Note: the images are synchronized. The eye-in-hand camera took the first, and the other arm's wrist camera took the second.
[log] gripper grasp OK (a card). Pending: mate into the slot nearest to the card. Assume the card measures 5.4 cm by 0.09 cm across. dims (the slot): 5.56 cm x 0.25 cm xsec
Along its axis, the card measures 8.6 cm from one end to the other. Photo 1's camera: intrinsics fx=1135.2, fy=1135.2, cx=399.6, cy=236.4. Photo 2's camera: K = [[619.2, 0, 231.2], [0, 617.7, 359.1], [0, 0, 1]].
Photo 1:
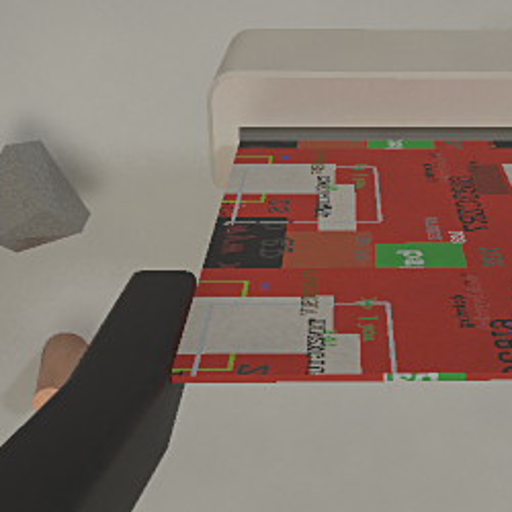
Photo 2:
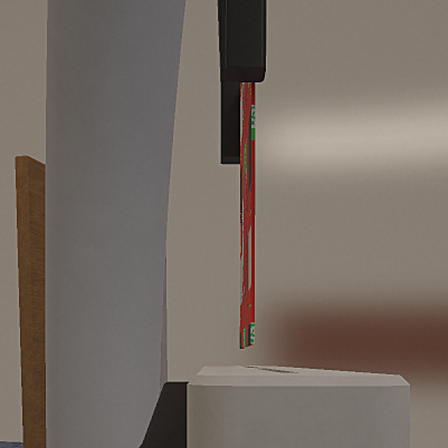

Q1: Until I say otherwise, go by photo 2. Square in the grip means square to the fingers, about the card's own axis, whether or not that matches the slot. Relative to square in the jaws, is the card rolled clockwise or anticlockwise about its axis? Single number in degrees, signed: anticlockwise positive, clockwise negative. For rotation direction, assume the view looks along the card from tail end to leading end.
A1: 0.0
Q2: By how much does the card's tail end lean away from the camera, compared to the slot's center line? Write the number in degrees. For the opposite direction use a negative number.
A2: 0.0
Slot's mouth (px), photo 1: (395, 133)
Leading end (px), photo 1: (396, 142)
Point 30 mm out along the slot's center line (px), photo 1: (404, 187)
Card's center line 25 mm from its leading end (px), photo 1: (404, 188)
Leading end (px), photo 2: (246, 347)
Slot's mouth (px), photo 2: (246, 366)
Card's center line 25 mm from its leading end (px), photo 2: (246, 258)
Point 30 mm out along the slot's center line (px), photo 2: (246, 260)
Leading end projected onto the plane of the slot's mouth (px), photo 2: (246, 366)
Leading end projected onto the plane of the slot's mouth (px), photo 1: (395, 133)
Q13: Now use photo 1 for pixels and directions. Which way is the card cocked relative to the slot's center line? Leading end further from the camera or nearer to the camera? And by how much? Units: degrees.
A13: 0.0 degrees
